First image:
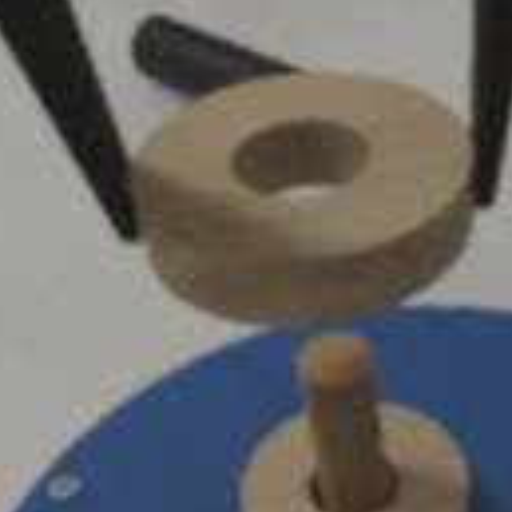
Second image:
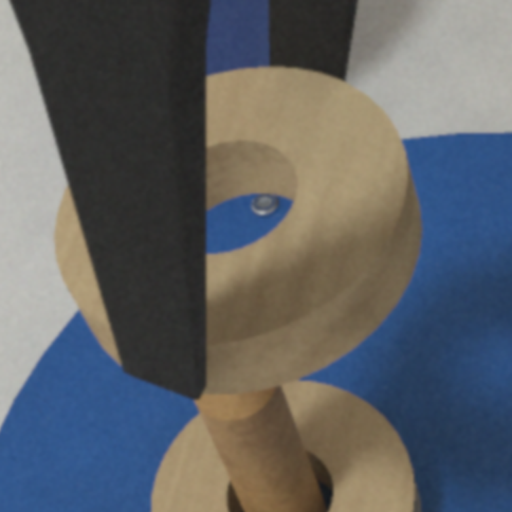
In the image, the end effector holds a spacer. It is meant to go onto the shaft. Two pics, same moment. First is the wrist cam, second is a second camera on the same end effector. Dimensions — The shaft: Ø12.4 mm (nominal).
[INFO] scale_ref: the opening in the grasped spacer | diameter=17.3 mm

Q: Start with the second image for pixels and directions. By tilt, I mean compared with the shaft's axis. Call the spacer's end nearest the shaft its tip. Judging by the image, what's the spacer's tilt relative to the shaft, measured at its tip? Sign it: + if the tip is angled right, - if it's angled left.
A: 2.0°
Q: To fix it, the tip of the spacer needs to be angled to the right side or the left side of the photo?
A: It needs to be angled to the left side.
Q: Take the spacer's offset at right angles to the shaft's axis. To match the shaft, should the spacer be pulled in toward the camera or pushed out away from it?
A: Pushed out
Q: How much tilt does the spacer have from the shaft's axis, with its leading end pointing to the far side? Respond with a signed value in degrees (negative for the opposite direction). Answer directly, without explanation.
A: -1.8
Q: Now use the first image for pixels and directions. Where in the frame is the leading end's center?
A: [310, 224]
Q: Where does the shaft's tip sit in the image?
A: [335, 359]
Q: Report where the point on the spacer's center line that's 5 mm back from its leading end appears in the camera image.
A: [305, 190]
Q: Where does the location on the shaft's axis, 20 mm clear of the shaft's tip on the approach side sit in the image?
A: [321, 260]
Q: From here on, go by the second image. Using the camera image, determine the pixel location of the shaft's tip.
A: [233, 382]
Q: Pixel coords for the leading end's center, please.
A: [246, 247]
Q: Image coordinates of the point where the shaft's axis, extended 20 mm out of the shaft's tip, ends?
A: [199, 299]
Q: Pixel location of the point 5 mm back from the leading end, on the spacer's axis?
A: [235, 221]
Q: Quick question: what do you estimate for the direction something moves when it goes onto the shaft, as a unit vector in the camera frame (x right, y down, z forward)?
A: [0.29, 0.65, 0.70]
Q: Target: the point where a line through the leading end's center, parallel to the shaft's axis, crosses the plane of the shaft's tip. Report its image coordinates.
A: [299, 399]
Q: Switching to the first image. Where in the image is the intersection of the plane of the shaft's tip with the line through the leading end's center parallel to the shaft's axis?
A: [338, 404]
